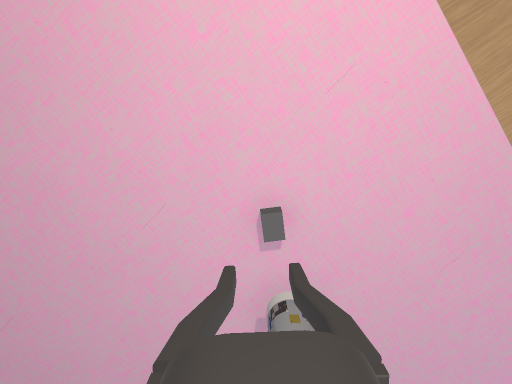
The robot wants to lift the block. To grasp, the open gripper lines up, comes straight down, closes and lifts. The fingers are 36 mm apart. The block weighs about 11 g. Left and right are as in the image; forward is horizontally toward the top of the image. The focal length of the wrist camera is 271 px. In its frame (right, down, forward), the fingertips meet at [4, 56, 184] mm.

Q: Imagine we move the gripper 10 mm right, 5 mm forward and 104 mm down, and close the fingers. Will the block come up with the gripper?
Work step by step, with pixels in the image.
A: Open fingertips: [252, 219] and [286, 218]
Their height above the table: 3 mm
Way in: clear.
The fingers overlap it by 16 mm from their tips.
Width at the pads: 22 mm
Once gripped, the pads press on it head-on.
Weight: about 11 g
Center of mass: [272, 223], 3 mm horizontally from the middle of where it's gripped
The pads can hold that.
Answer: Yes

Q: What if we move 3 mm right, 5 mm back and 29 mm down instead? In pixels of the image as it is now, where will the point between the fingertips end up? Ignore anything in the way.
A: [265, 261]

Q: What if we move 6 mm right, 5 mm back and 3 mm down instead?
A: [270, 278]

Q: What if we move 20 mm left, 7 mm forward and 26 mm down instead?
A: [235, 247]

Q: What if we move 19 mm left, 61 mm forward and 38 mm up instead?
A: [225, 200]
